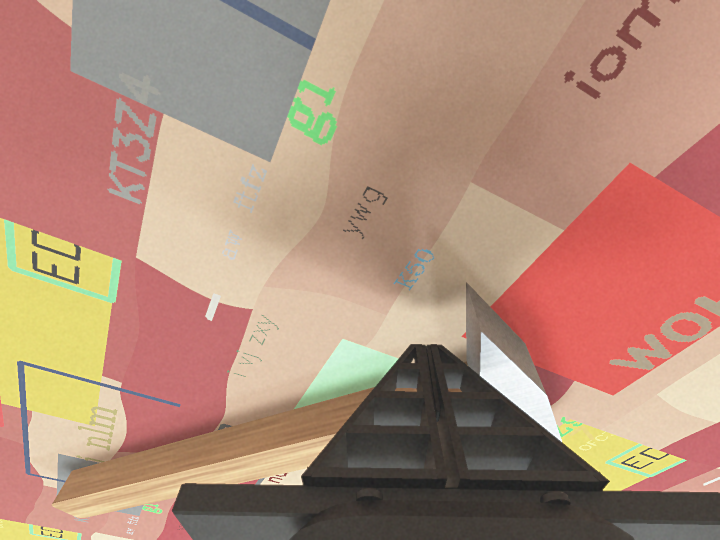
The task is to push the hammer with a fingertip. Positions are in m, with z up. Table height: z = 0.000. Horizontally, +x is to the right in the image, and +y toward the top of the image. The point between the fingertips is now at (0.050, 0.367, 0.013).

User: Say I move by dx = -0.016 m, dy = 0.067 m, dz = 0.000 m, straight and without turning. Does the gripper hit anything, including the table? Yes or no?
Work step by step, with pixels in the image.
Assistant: Path of the gripper's tip: (425, 349) to (378, 126)
Height above the table: 0.013 m to 0.013 m
Nothing is in the way.
Answer: No
